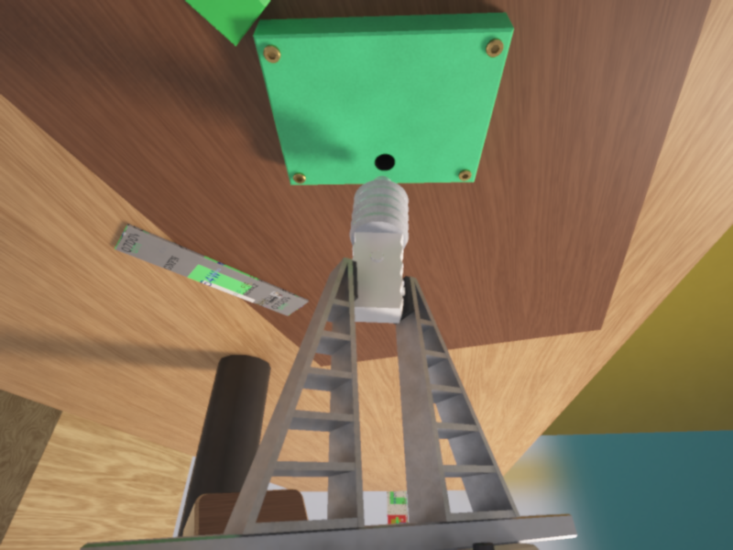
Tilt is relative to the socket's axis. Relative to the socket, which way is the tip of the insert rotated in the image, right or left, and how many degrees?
Right, 3 degrees
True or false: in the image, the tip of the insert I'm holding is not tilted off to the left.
True
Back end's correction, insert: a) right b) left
a
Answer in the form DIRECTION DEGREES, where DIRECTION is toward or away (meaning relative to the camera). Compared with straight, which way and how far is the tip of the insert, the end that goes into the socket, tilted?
away 3
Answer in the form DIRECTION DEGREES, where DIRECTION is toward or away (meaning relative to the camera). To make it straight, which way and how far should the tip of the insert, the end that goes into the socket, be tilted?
toward 3
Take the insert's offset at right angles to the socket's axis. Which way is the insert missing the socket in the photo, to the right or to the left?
It's missing it to the left.
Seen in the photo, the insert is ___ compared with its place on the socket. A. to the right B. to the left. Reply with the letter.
B
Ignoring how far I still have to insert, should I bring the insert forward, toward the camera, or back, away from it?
I should bring it forward.
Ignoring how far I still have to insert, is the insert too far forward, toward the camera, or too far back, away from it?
It's too far back.
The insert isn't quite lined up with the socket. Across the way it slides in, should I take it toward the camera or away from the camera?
toward
